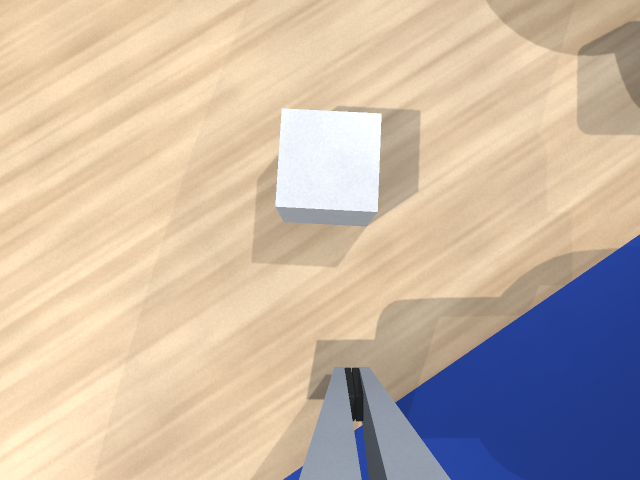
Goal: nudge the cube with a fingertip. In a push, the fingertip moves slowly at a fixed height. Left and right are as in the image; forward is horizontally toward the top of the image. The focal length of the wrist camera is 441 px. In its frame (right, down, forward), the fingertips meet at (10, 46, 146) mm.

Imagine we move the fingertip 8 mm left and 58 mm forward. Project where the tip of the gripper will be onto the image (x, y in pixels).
(328, 204)

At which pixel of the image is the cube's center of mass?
(328, 172)

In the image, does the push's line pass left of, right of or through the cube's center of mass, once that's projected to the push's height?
Through it

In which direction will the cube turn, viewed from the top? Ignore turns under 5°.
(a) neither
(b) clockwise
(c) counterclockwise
a
